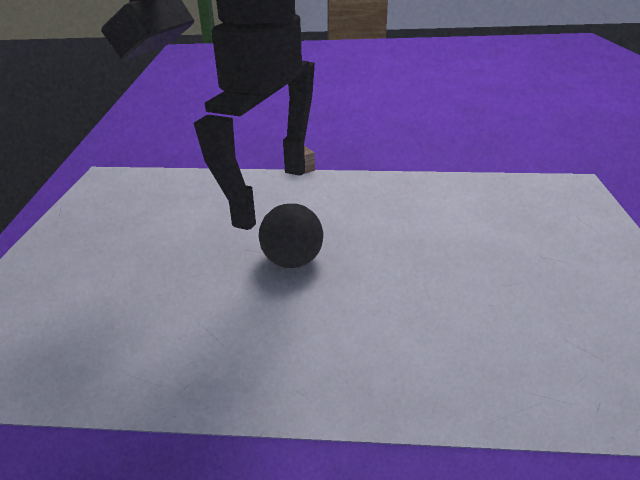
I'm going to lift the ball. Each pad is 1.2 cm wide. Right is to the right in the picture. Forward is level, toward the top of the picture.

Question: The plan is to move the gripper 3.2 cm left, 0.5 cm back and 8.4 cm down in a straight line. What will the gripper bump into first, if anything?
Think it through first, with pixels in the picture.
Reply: Path of the gripper's tip: (271, 196) to (239, 289)
Height above the table: 8.5 cm to 0.2 cm
After 3.3 cm, a finger hits the ball at (290, 206).
Answer: The ball
